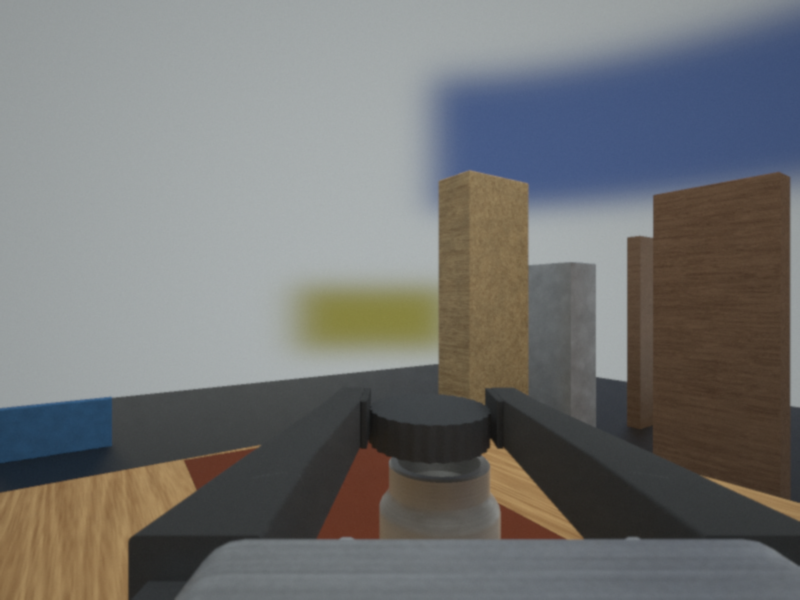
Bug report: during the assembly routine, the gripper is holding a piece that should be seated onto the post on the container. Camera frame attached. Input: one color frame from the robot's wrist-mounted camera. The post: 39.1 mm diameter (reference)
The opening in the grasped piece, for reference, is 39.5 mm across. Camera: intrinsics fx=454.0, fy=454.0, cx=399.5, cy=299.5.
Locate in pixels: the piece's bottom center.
[429, 440]
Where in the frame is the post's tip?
[439, 460]
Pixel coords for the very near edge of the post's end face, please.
[439, 479]
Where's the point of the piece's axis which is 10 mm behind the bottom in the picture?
[429, 413]
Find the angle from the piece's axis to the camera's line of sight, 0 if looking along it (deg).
71.5°
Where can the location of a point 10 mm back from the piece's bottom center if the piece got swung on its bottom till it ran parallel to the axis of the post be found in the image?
[429, 413]
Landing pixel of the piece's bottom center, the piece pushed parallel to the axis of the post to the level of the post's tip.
[429, 471]
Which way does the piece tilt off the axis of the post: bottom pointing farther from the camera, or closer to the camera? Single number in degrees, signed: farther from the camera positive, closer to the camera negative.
1.3
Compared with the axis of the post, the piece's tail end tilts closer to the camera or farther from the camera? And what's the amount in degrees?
Closer, 1.3°
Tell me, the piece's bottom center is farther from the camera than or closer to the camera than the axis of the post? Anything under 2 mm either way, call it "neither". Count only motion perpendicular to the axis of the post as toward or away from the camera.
Closer
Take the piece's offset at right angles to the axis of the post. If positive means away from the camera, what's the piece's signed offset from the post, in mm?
-11.6 mm
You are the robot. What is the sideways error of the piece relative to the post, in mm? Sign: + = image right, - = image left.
-3.7 mm
